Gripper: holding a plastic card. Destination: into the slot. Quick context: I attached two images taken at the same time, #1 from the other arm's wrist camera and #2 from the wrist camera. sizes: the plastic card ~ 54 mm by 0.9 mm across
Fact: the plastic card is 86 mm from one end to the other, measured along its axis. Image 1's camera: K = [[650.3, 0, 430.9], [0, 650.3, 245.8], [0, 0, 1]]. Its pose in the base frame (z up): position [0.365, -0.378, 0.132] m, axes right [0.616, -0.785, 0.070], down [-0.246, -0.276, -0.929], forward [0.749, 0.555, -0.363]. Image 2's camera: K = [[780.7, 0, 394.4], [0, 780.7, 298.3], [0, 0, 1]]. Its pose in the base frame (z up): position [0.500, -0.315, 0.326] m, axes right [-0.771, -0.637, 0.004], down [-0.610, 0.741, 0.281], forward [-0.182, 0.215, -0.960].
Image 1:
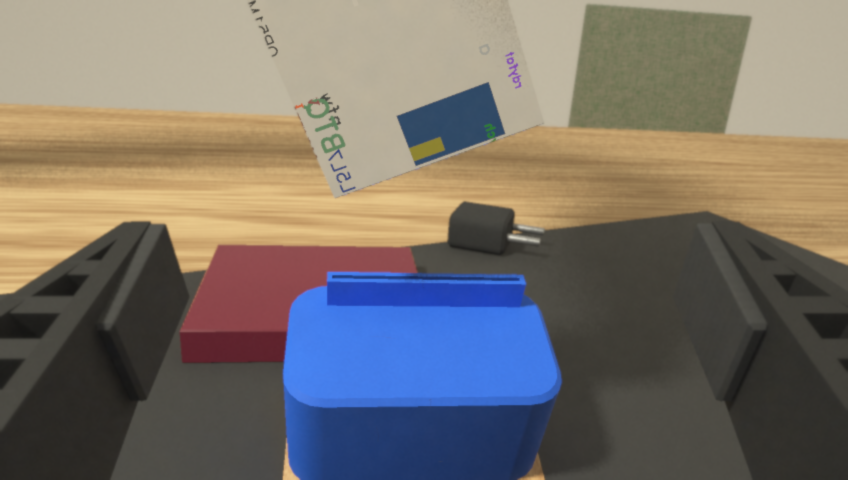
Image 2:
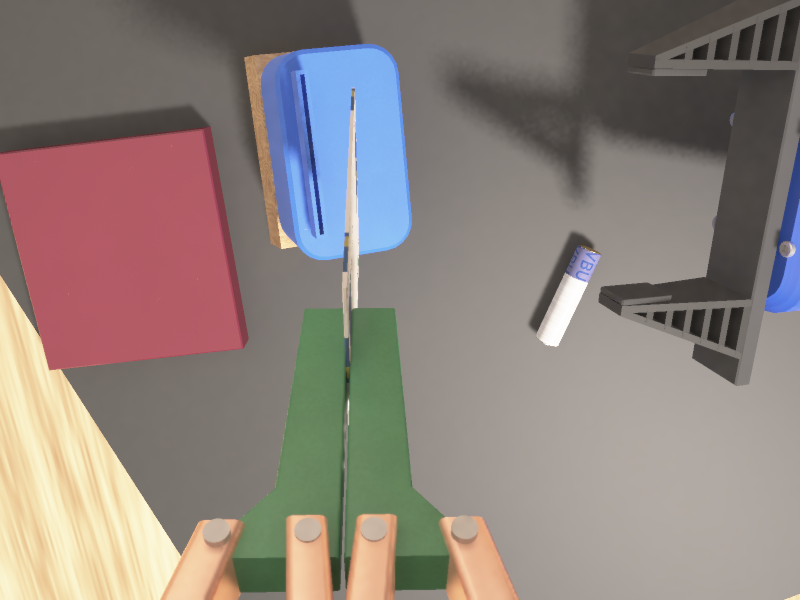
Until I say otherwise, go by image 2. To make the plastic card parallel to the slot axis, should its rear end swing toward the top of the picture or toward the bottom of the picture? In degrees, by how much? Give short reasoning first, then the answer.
Tip at (355, 172)
50 mm back along its center line: (352, 278)
If it were straight, that would be at (407, 192)
The difference has a component of 88.4 px toward the bottom of the picture
At about 4.08 px/mm, that's 88.4 / 4.08 = 21.7 mm
Its rear end leans asin(21.7 / 50) = 26° that way, so its tip points toward the top of the picture
=> up, 26 deg

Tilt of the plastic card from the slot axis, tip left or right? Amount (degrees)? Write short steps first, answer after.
Tip at (355, 172)
50 mm back along its center line: (352, 278)
If it were straight, that would be at (407, 192)
The difference has a component of 48.8 px left
At about 3.98 px/mm, that's 48.8 / 3.98 = 12.3 mm
Its rear end leans asin(12.3 / 50) = 14° that way, so its tip points right
=> right, 14 deg

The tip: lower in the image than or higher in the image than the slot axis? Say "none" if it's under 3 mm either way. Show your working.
Tip at (355, 172), slot at (312, 156)
Gap along the axis ≈ 41.6 mm
Pushed straight in, it lands at (325, 161)
Its miss has a component of 5.1 px toward the bottom of the picture
Scale that way ≈ 2.95 px/mm
Offset = 5.1 / 2.95 = 1.7 mm
=> none

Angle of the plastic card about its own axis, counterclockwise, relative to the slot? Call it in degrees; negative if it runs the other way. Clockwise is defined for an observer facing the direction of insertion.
-2

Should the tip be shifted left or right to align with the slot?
left
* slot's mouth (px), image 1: (427, 278)
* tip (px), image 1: (437, 161)
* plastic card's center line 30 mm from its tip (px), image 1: (392, 40)
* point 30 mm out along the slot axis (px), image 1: (439, 191)
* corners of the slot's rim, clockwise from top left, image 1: (335, 274), (516, 277), (517, 281), (335, 278)
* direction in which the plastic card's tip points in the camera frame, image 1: [0.34, 0.87, 0.37]
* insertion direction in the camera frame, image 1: [-0.10, 0.78, 0.62]
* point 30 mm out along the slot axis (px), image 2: (331, 164)
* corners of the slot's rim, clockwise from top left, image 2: (300, 77), (304, 76), (323, 232), (319, 232)
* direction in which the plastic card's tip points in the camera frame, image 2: [-0.02, -0.65, 0.76]
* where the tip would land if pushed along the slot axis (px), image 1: (421, 288)

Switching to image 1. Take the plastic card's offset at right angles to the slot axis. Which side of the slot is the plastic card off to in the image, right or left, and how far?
Left, 1.4 mm

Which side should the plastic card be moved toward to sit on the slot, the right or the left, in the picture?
right

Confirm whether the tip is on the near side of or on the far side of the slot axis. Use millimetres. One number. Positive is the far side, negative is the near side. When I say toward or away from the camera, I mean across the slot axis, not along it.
-4.7
